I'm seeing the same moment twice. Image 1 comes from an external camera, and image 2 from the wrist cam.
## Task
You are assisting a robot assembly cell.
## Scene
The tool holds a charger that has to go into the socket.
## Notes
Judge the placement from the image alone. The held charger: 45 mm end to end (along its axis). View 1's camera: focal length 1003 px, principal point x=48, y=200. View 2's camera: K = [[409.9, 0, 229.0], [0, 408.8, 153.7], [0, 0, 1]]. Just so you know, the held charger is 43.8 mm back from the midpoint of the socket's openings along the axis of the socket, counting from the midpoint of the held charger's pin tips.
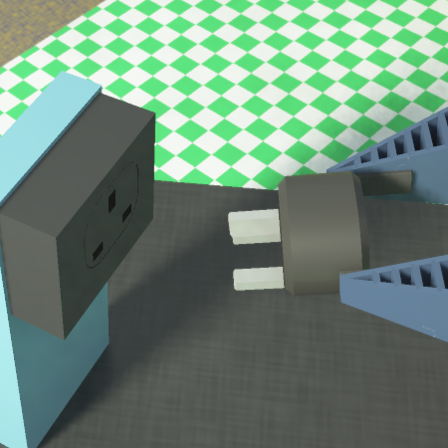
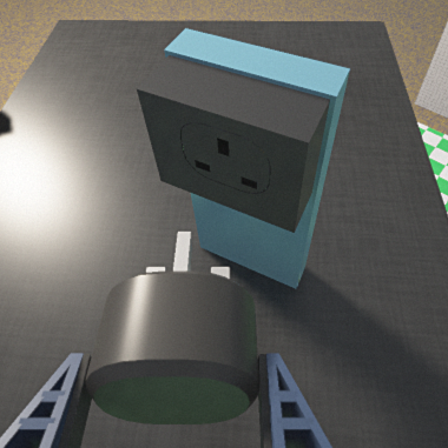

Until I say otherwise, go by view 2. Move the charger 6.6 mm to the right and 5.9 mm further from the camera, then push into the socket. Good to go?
No. That move goes the wrong way. Tilt the charger's tail end 21° to the left and 19° further from the camera, pivoting on its leading end. Move the charger 6.6 mm to the left and 5.9 mm further from the camera. Then slide it straight in.
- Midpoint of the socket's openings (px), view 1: x=112, y=215
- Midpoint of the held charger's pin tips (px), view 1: x=231, y=239
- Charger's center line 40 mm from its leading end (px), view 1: x=348, y=231
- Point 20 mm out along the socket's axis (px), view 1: x=160, y=235
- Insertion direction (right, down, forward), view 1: [-0.84, -0.36, 0.40]
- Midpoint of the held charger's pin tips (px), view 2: x=186, y=252
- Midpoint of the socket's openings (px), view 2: x=224, y=159
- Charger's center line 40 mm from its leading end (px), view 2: x=174, y=381
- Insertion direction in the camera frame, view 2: [0.44, -0.68, 0.58]
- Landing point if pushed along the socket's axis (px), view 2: x=242, y=161
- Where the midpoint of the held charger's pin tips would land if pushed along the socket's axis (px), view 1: x=123, y=195
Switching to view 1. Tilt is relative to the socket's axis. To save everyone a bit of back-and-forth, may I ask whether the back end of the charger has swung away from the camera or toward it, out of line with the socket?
Away
